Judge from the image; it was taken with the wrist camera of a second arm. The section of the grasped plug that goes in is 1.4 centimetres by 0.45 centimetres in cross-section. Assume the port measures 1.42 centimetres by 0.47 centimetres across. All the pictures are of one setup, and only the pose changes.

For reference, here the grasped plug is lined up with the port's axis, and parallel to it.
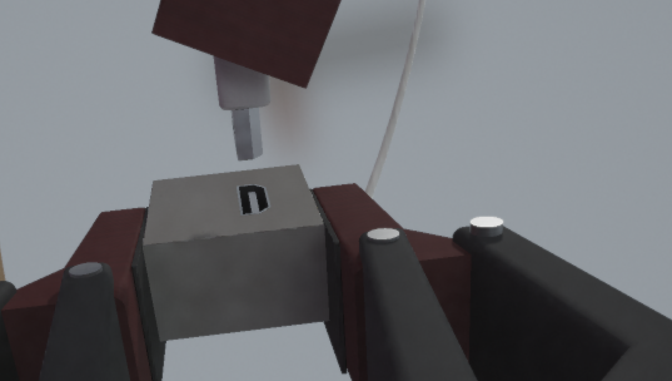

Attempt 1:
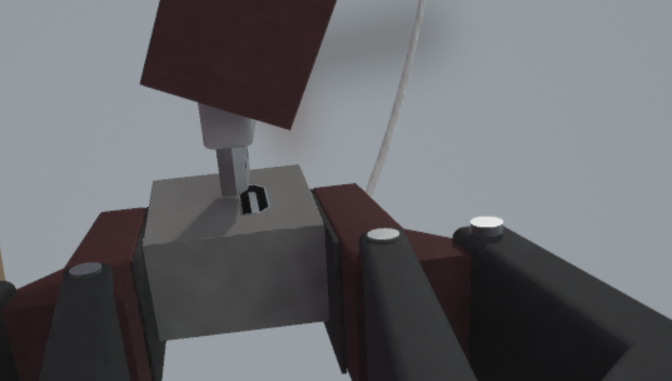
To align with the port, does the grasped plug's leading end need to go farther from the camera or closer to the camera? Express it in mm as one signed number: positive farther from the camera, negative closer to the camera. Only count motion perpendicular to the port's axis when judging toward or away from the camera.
-1.5
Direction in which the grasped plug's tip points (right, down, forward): [0.09, 0.88, 0.46]

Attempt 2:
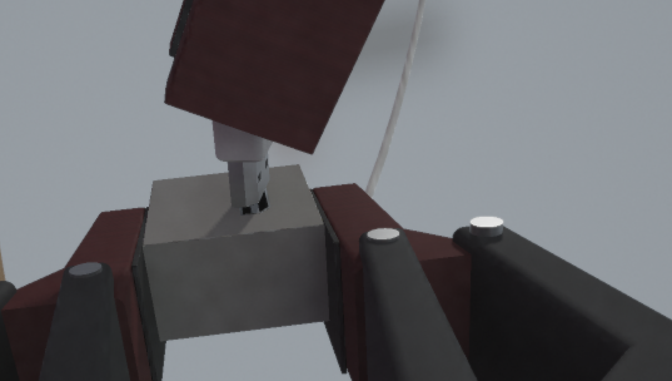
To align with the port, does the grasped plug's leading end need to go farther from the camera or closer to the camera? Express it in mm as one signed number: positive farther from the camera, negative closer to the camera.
0.0
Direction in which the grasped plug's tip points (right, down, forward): [0.06, 0.85, 0.53]

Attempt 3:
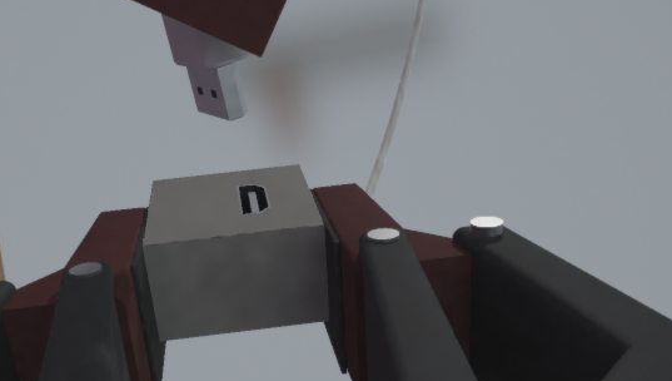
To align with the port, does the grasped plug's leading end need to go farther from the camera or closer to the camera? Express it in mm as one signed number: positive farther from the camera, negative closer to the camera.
0.3
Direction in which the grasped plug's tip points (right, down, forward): [0.21, 0.87, 0.44]
